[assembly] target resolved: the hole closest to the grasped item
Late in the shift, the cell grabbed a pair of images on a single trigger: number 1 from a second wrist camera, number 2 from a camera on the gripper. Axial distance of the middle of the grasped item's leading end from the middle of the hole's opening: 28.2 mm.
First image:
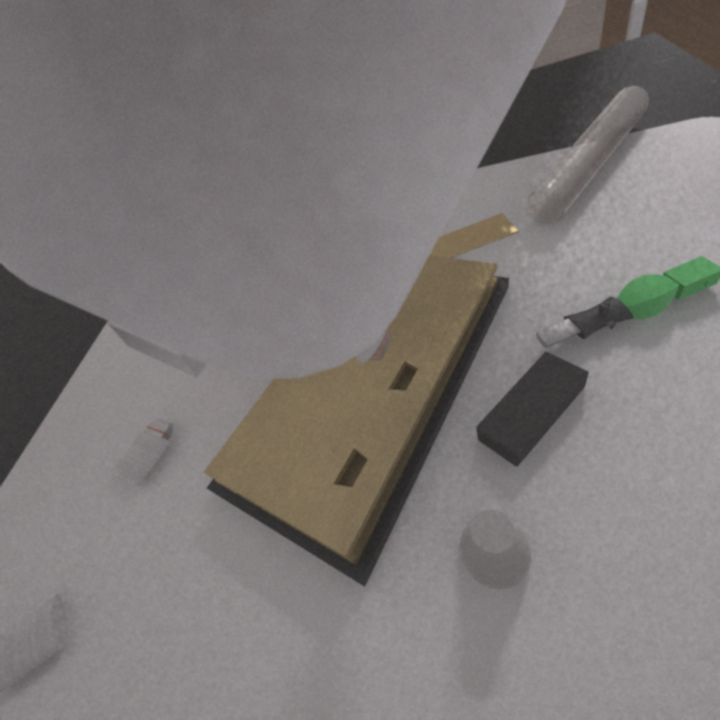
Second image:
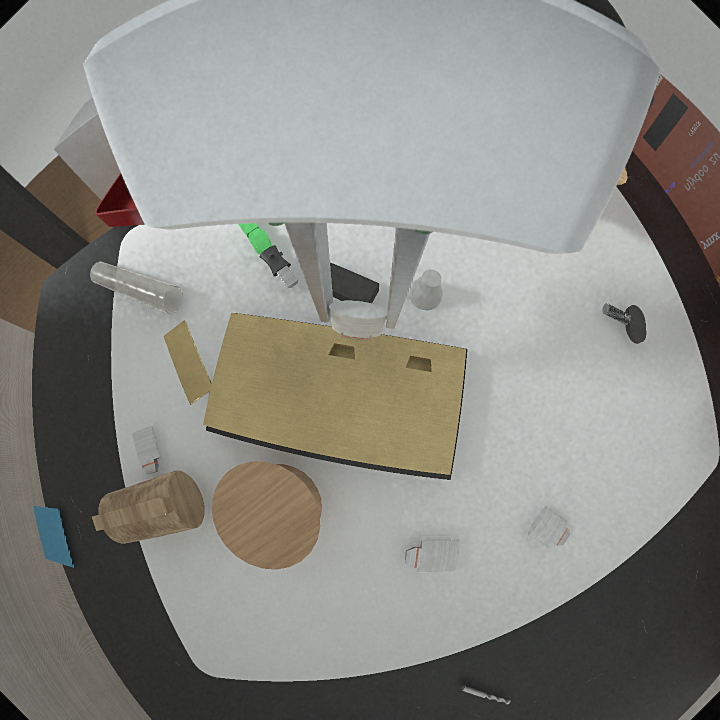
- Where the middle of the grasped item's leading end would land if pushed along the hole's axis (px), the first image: (397, 394)
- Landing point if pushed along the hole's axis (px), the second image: (358, 351)
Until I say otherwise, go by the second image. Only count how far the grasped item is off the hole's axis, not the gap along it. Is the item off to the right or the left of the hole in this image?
The right
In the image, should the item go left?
Yes
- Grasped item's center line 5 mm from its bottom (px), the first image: (377, 343)
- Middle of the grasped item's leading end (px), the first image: (380, 351)
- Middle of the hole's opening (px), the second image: (342, 350)
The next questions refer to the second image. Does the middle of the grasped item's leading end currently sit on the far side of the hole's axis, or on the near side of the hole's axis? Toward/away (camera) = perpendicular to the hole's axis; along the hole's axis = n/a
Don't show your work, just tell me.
Near side
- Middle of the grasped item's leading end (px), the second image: (356, 336)
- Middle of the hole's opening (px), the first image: (404, 377)
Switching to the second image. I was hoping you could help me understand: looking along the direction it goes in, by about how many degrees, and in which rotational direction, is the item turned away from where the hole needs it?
4° counterclockwise
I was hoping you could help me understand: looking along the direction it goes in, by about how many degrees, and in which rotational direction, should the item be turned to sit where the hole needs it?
4° clockwise
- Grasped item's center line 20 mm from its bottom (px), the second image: (357, 321)
